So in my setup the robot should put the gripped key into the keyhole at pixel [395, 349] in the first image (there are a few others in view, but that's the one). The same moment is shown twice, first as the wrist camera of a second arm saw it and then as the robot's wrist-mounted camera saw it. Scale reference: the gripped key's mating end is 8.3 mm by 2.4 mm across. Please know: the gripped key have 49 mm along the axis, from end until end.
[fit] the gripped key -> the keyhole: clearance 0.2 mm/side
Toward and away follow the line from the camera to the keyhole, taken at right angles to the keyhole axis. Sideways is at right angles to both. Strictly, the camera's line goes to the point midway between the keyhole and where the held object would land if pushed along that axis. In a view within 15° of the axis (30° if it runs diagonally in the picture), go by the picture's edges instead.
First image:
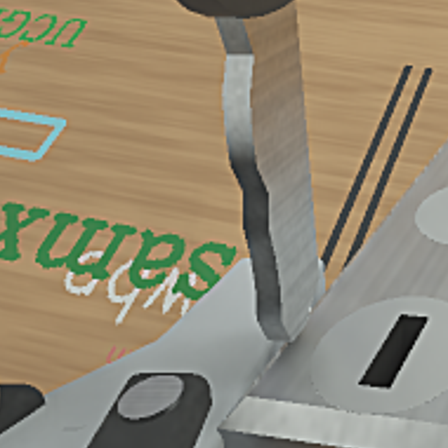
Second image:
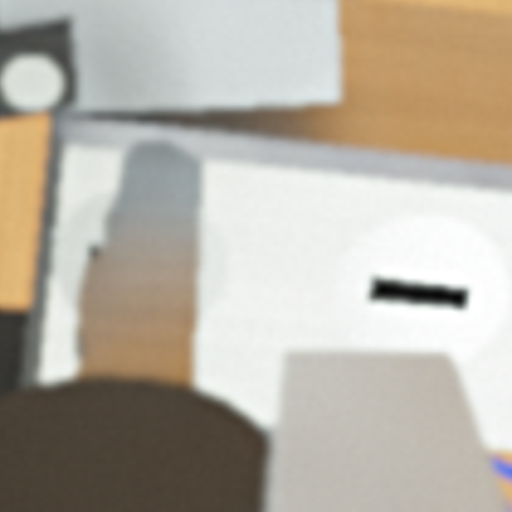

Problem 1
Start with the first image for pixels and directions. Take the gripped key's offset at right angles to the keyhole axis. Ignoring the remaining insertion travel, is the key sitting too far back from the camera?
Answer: Yes.
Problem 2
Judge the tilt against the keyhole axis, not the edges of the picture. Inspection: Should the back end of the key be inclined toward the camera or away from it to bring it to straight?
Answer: The back end should be inclined 2° toward the camera.
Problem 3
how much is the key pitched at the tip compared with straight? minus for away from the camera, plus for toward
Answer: +2°
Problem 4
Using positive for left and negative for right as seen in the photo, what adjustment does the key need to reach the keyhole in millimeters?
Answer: -9 mm
